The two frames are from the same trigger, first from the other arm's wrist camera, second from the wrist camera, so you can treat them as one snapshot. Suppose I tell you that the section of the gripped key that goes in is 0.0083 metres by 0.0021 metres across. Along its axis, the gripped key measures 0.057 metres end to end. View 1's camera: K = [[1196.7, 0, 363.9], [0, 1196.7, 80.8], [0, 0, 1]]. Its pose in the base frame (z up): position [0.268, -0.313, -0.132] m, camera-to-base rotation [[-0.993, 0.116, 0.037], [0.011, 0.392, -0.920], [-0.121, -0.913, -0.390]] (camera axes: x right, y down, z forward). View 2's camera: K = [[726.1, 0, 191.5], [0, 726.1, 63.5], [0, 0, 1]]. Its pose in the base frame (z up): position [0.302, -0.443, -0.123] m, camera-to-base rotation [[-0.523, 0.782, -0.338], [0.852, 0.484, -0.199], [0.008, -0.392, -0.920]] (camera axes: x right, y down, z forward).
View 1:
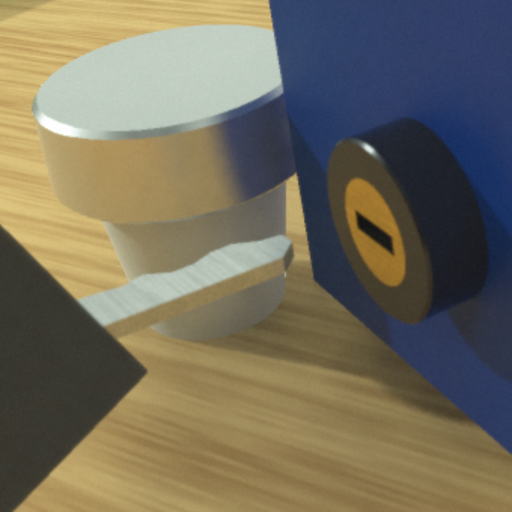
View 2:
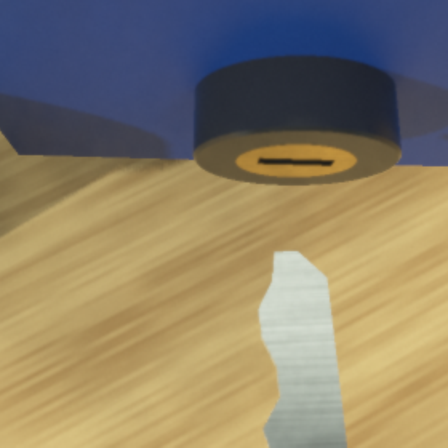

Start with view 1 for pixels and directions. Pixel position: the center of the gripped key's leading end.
(288, 245)
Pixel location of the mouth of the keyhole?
(374, 232)
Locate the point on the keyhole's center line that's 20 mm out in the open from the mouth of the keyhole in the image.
(231, 291)
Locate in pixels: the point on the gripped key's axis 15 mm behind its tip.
(177, 287)
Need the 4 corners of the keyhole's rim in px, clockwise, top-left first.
(355, 209), (392, 236), (394, 256), (357, 228)
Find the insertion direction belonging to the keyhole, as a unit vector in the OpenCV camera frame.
[0.85, -0.30, 0.43]
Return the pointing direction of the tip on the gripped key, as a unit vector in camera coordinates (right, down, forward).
[0.82, -0.26, 0.50]
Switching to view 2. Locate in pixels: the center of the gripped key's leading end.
(285, 253)
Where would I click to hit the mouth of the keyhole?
(295, 161)
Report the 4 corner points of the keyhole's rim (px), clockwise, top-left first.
(259, 157), (335, 159), (331, 165), (256, 163)
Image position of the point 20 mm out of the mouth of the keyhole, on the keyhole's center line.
(301, 339)
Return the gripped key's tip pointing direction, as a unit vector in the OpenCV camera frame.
[-0.04, -0.89, 0.45]
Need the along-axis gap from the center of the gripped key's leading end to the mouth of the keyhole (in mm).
11
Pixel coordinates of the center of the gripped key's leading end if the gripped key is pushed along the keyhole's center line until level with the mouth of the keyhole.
(282, 157)
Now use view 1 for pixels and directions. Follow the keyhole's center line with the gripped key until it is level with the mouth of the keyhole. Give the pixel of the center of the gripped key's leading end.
(365, 214)
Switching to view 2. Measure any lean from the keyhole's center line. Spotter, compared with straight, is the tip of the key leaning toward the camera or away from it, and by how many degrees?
Away from the camera, 3°
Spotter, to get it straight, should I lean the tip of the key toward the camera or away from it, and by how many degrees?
Toward the camera, 3°
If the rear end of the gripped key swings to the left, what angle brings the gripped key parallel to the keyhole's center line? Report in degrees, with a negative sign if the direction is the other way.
4
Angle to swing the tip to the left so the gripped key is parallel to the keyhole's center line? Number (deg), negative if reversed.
-4
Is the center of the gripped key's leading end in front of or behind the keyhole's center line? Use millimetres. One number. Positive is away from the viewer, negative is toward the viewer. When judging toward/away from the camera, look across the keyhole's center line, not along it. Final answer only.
-2
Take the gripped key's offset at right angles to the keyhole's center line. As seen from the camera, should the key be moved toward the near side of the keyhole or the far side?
far
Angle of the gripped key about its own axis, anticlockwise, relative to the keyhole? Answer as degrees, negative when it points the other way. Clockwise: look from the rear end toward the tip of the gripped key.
3
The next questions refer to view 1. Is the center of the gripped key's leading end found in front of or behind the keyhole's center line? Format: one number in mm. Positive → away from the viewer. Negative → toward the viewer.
0
